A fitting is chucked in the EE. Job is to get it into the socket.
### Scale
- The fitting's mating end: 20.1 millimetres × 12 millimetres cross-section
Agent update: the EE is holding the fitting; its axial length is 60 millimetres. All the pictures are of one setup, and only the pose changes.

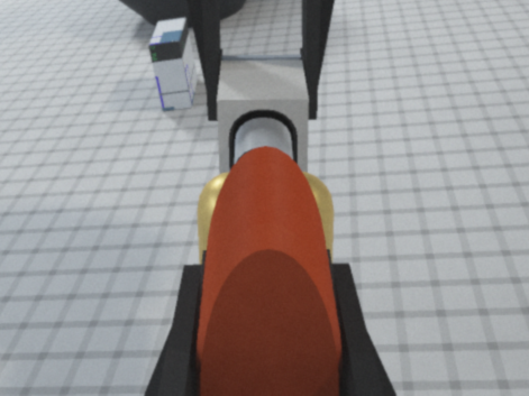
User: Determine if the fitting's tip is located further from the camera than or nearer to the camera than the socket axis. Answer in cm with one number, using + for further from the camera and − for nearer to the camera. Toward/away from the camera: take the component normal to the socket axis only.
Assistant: 0.0
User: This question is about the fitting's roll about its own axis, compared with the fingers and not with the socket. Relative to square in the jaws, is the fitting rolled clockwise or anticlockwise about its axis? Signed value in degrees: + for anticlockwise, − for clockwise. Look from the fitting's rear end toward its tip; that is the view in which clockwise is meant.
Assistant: 0

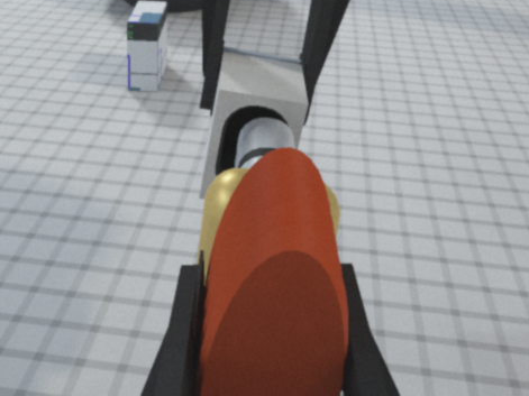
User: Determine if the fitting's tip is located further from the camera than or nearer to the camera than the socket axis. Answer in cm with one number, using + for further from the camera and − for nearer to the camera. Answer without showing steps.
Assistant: 0.0
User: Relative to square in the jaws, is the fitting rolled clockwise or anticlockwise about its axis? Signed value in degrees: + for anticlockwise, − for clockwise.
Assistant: -8
